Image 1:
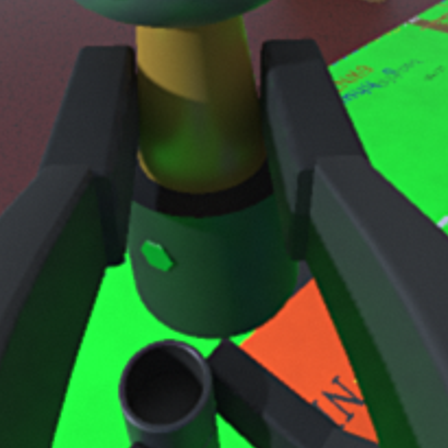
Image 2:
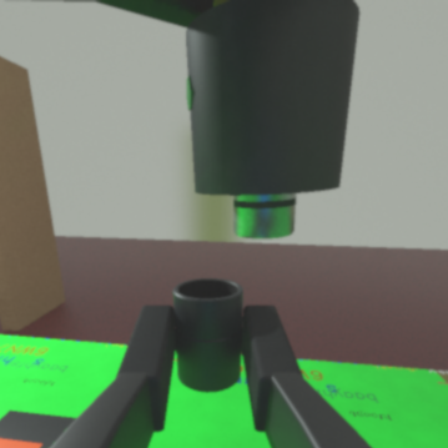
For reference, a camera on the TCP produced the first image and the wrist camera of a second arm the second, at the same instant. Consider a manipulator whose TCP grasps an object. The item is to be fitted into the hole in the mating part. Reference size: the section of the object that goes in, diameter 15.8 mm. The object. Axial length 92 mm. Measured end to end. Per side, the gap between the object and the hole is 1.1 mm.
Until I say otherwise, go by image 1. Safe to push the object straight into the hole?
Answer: Not yet. Tilt the object's rear end 3° farther from the camera, pivoting on its tip. Shift the object 14.8 mm left and 5.5 mm closer to the camera. Then slide it straight in.
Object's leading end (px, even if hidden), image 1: [218, 295]
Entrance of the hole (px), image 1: [164, 381]
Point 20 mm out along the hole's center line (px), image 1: [152, 320]
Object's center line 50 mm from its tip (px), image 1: [199, 112]
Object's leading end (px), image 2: [263, 232]
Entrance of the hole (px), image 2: [208, 287]
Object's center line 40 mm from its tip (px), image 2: [268, 45]
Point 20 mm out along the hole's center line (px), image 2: [207, 219]
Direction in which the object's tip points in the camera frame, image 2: [0.05, 0.92, 0.40]
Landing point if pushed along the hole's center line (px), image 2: [260, 293]
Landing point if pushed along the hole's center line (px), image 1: [224, 346]

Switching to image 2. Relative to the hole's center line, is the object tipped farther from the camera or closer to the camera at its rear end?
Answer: Closer

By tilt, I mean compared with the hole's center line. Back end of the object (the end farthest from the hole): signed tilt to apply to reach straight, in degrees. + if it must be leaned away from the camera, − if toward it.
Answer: 3°

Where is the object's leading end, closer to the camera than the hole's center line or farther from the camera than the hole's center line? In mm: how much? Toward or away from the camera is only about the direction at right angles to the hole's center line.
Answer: Closer, 4.2 mm

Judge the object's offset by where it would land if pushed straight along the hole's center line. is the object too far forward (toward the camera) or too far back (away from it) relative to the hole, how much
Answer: too far forward, 4.2 mm
